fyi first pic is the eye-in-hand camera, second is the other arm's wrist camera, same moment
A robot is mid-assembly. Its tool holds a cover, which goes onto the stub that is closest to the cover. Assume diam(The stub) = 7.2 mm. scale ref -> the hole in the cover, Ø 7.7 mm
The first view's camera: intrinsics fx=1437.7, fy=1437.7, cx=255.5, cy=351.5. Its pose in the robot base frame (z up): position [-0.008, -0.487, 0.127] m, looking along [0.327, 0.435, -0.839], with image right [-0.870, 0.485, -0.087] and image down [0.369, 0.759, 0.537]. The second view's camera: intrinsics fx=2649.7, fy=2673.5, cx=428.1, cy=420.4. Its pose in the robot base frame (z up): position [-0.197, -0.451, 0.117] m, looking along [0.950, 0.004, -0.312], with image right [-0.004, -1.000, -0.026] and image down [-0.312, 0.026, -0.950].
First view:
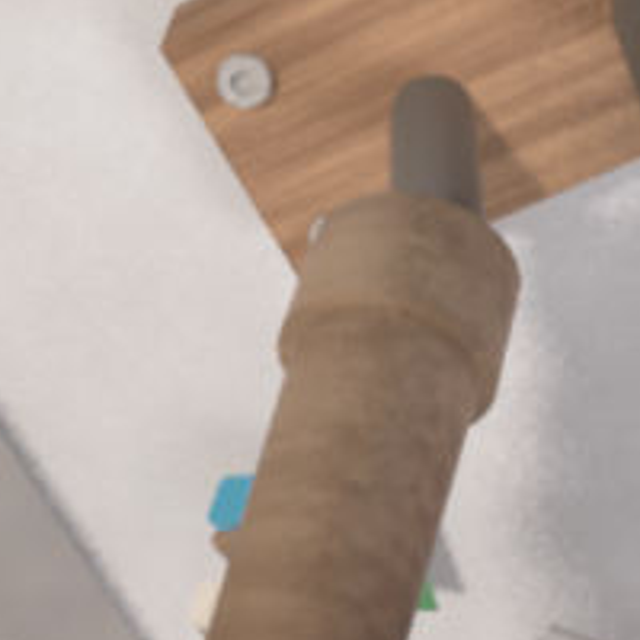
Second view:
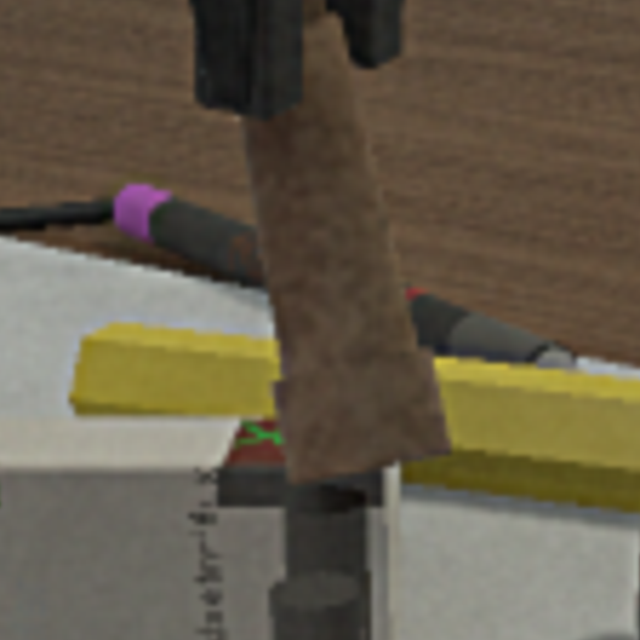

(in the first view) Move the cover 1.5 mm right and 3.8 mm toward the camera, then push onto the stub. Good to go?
Not yet. That move goes the wrong way. Tilt the cover's tail end 13° right and 17° toward the camera, pivoting on its leading end. Move the cover 1.5 mm right and 3.8 mm away from the camera. Then guide it straight on.
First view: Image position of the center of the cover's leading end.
(415, 266)
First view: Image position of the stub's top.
(439, 296)
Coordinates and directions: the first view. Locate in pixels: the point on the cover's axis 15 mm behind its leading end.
(361, 450)
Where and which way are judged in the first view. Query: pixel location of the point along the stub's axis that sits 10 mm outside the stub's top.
(442, 378)
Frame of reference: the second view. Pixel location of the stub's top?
(324, 500)
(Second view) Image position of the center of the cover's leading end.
(371, 470)
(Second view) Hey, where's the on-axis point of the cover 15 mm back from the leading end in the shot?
(335, 291)
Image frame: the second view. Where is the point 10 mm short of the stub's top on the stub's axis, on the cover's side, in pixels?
(319, 384)
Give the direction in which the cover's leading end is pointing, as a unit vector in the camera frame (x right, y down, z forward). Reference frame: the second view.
[0.20, 0.98, -0.02]
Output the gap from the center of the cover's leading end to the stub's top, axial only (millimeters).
2.6
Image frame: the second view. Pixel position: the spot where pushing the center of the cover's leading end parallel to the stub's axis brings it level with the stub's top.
(372, 499)
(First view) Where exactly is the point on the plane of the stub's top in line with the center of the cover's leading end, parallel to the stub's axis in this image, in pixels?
(415, 248)
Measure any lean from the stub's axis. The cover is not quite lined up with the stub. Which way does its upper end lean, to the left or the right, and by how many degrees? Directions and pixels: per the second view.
To the left, 9°
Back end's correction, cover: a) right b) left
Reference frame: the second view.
a
